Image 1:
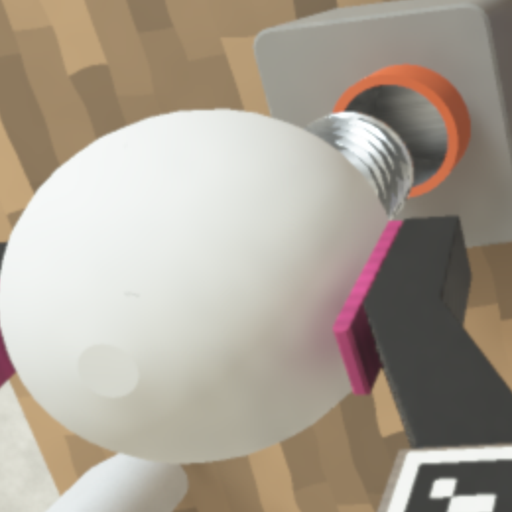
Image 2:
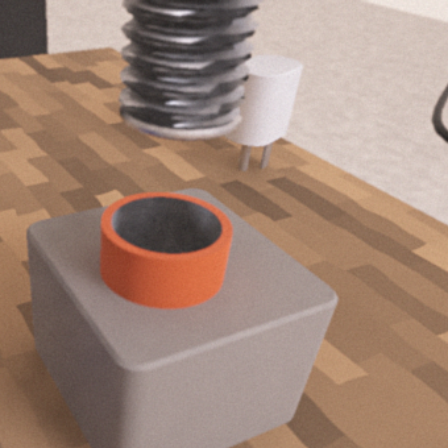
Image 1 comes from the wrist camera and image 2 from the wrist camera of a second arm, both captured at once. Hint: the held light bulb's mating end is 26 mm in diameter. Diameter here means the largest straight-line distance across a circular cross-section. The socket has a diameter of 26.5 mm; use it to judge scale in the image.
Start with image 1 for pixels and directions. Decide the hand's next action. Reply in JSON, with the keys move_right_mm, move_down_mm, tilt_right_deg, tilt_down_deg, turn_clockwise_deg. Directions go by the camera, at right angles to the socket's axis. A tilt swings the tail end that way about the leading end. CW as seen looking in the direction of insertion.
{"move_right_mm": 0.0, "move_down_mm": 0.0, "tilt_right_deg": 0, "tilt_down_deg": 0, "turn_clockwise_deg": 0}
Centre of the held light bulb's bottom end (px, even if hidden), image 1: (356, 168)
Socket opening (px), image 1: (393, 137)
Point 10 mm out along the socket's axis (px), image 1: (379, 148)
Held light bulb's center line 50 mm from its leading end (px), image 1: (241, 262)
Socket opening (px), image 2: (166, 223)
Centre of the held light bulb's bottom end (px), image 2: (178, 118)
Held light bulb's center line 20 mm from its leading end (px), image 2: (190, 10)
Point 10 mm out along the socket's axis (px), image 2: (171, 184)
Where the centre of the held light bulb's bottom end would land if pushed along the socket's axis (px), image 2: (166, 223)
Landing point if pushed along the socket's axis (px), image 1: (393, 137)
